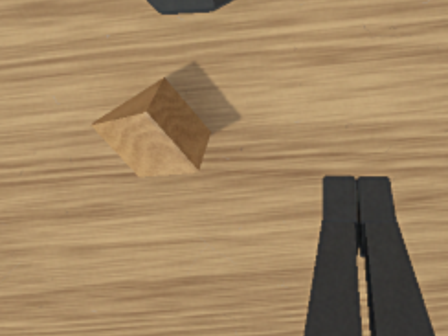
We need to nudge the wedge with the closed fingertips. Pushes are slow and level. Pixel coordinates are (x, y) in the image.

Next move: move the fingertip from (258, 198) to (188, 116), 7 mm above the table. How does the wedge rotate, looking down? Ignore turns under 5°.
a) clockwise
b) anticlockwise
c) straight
b
